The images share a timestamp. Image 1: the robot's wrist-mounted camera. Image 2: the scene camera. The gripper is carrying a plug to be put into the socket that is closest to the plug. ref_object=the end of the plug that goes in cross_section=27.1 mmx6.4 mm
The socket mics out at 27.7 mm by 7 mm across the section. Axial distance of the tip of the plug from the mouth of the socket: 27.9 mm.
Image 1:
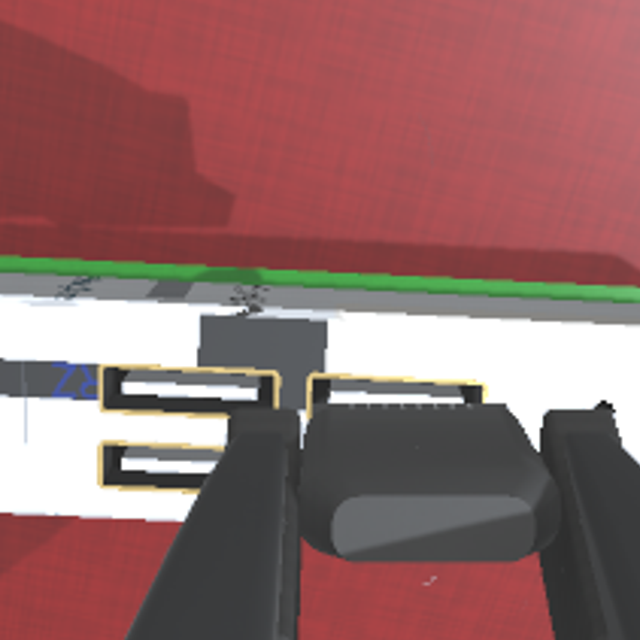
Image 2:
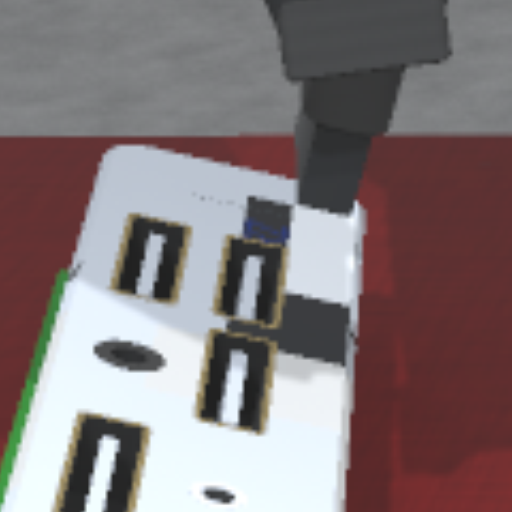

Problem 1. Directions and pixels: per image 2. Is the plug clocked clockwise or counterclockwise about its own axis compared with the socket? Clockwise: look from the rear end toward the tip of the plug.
counterclockwise

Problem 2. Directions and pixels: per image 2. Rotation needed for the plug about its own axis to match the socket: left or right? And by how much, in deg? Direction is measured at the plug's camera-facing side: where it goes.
left, 3°

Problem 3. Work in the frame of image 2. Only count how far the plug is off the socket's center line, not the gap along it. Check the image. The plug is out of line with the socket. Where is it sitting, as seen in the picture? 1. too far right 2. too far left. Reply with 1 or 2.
1

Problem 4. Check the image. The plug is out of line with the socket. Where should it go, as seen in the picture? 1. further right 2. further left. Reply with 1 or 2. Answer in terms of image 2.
2

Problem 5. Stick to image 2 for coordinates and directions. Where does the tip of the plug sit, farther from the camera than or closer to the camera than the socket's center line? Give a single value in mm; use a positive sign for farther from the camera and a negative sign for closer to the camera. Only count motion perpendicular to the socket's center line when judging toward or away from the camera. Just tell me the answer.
0.0
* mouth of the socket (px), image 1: (396, 402)
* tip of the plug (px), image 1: (409, 424)
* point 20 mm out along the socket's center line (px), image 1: (403, 436)
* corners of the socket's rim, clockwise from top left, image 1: (312, 376), (483, 385), (480, 426), (310, 418)
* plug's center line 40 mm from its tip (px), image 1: (430, 517)
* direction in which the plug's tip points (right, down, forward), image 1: [0.00, -0.21, 0.98]
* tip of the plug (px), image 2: (322, 171)
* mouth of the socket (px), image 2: (236, 379)
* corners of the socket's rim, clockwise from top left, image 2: (215, 331), (270, 343), (259, 431), (199, 418)
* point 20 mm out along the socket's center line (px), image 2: (272, 225)
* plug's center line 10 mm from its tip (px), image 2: (343, 91)
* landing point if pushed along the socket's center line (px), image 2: (270, 388)
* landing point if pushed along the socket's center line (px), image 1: (399, 377)
